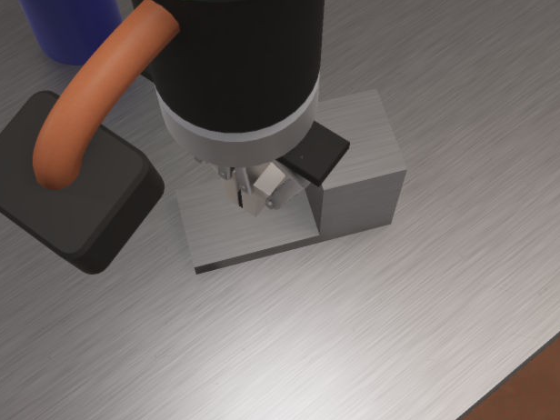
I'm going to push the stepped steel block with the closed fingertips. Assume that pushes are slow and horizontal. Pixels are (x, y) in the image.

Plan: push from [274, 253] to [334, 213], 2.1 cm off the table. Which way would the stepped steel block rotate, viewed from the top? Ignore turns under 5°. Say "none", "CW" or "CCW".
CCW
